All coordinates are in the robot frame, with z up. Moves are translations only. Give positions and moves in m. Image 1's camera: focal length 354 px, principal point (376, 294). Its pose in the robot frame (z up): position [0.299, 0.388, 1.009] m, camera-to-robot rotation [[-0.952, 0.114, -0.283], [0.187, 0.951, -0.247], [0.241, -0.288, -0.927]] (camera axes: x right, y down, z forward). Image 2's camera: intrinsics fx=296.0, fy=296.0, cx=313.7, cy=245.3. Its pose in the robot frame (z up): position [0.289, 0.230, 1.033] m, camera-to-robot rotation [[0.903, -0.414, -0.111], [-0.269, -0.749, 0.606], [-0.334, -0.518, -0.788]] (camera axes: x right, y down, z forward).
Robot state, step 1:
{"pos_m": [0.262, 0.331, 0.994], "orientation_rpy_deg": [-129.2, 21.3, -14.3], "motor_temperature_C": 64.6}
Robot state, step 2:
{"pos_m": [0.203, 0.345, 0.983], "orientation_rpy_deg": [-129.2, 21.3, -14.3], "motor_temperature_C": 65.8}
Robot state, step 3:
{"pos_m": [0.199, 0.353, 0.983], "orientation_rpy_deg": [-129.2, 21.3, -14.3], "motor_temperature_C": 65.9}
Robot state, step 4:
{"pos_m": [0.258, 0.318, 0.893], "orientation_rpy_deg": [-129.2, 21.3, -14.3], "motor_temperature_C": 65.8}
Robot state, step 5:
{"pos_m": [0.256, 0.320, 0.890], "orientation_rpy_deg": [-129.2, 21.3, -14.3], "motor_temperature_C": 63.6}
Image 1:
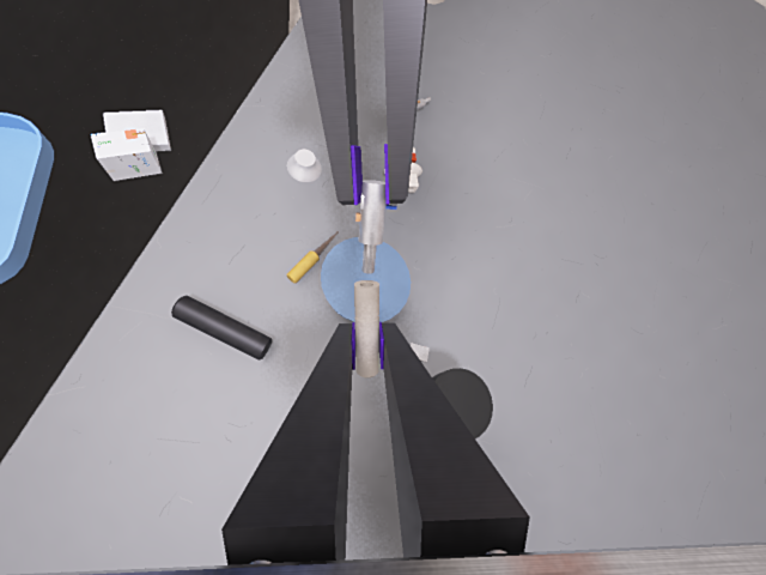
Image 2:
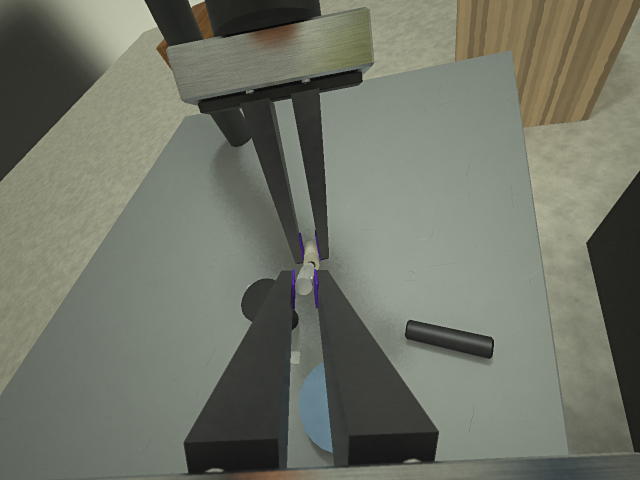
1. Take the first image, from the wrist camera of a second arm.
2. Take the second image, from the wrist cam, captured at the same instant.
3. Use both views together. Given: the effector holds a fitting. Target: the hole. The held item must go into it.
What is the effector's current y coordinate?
0.320

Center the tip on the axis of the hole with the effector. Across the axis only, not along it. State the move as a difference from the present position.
[0.000, -0.001, -0.001]
